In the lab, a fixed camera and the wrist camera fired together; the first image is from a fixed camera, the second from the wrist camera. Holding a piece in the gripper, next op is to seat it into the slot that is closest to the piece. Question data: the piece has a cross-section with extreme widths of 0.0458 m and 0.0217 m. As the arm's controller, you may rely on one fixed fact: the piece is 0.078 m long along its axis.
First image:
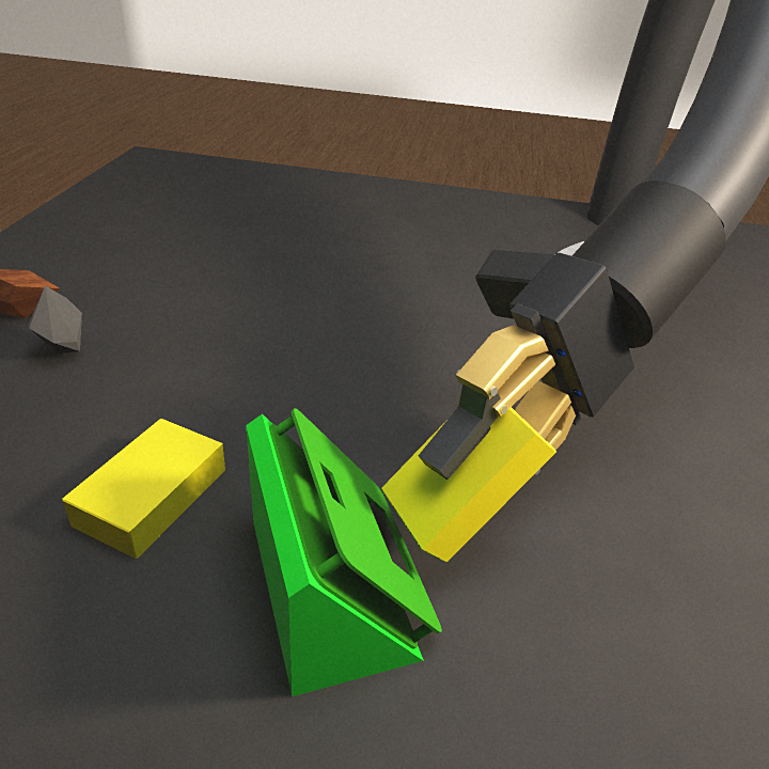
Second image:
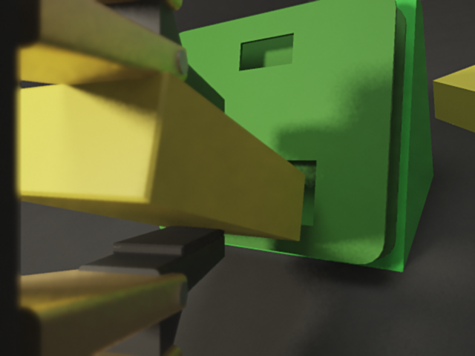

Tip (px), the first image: (412, 525)
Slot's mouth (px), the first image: (388, 534)
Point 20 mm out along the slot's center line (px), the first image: (420, 512)
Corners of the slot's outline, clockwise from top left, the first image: (363, 491), (385, 510), (414, 580), (392, 561)
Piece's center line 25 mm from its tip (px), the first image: (446, 490)
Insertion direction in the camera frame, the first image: [-0.81, 0.57, 0.11]
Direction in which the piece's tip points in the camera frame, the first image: [-0.68, 0.72, 0.11]
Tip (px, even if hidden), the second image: (239, 204)
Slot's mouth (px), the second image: (256, 189)
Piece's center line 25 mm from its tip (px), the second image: (203, 190)
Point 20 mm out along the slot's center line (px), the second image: (225, 187)
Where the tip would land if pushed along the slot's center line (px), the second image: (257, 204)
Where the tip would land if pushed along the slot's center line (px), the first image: (393, 537)
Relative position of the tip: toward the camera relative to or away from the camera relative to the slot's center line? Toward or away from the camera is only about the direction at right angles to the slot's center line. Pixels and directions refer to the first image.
Away
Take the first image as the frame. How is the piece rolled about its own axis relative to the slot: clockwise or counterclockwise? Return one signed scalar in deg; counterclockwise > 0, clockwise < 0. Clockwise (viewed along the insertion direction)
+2
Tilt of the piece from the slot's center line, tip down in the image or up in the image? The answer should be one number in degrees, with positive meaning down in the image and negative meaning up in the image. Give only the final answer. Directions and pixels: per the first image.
+11
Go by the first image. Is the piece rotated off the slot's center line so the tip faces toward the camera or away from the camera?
Away
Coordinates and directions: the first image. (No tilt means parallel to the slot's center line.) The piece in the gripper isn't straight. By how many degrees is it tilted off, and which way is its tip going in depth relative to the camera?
3°, tip away from the camera
